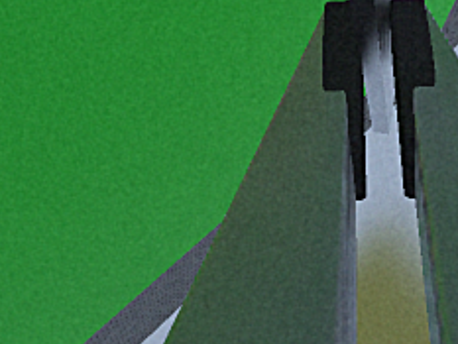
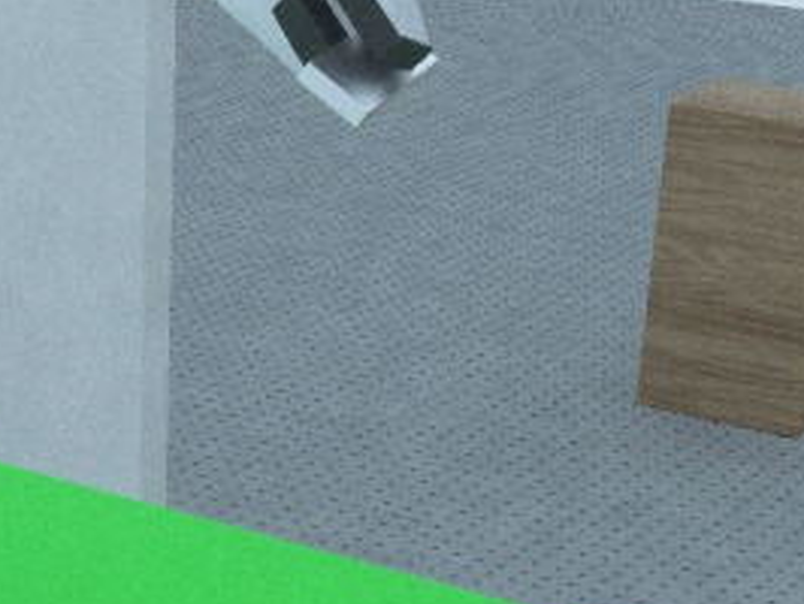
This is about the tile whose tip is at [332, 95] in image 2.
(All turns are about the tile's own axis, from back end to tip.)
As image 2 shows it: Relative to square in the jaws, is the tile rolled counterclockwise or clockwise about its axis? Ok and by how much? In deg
counterclockwise, 11.9 degrees
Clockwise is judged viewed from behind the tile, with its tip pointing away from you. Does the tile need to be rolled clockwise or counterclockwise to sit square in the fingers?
counterclockwise
